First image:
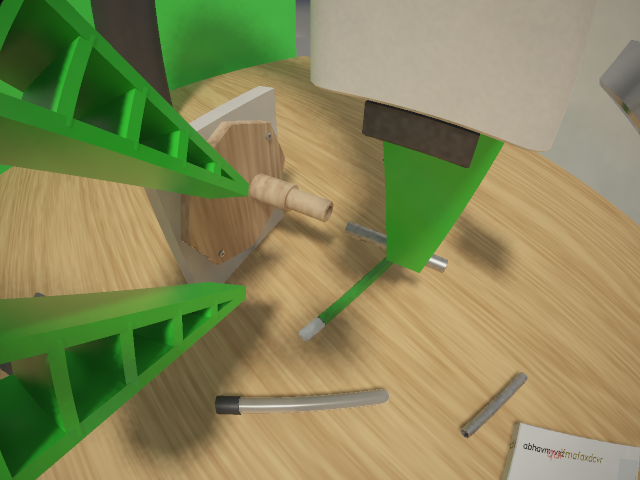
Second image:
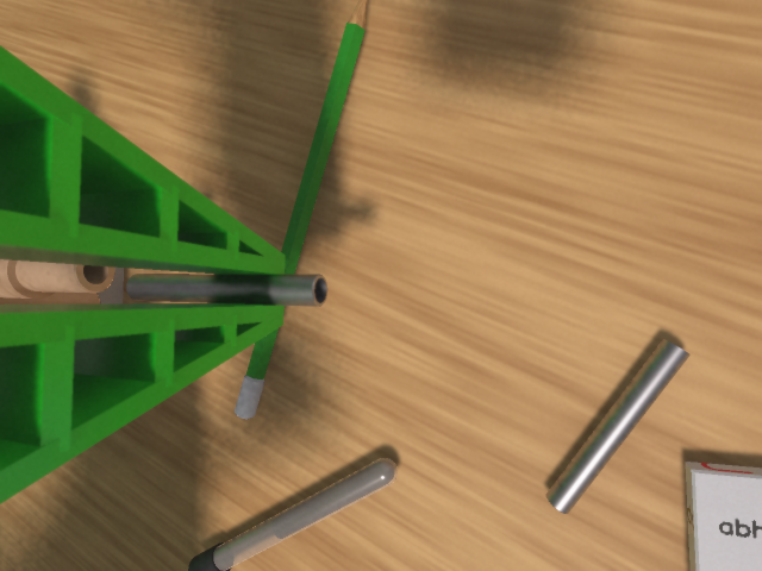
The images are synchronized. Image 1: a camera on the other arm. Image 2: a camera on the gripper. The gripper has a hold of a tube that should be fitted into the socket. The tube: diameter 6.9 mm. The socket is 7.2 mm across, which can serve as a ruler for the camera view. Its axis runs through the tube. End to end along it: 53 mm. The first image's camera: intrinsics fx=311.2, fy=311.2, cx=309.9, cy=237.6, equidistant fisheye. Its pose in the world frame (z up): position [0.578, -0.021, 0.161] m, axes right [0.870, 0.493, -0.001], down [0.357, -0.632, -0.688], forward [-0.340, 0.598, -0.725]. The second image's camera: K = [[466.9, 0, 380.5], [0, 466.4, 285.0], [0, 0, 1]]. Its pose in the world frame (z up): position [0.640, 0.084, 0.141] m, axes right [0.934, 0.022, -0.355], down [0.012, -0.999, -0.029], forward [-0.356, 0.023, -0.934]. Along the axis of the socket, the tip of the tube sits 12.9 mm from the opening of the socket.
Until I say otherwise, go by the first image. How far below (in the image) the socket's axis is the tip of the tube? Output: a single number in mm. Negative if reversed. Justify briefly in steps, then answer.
Tip at (347, 227), socket at (328, 212)
Gap along the axis ≈ 12.9 mm
Pushed straight in, it lands at (324, 219)
Its miss has a component of 8.0 px down in the image
Scale that way ≈ 1.92 px/mm
Offset = 8.0 / 1.92 = 4.2 mm
Answer: 4.2

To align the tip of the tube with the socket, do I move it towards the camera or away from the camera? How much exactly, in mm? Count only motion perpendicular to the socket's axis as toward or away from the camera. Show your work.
The first image: tip at (347, 227), socket at (328, 212)
The second image: tip at (138, 287), socket at (96, 270)
Let g be the gap along the axis, d the offset away from the first image's camera, and s the offset downward in the first image
s ≈ 4.2 mm
In the first image it looks 11.7 mm out along the axis: 0.95 g + 0.32 d = 11.7
In the second image it looks 4.2 mm across the axis (down is positive): -0.66 d + 0.75 s = 4.2
Solving: g = 12.9 mm, d = -1.6 mm
Answer: Away, 1.6 mm

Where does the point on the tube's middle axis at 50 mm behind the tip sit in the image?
(440, 264)

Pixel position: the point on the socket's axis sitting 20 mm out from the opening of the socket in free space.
(363, 225)

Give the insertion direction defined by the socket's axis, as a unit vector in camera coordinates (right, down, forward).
[-0.87, -0.36, 0.34]

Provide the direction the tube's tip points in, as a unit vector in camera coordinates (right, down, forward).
[-0.87, -0.36, 0.34]

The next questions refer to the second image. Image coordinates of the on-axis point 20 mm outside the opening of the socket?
(154, 270)

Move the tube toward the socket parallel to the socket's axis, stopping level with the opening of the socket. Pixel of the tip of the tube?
(101, 286)
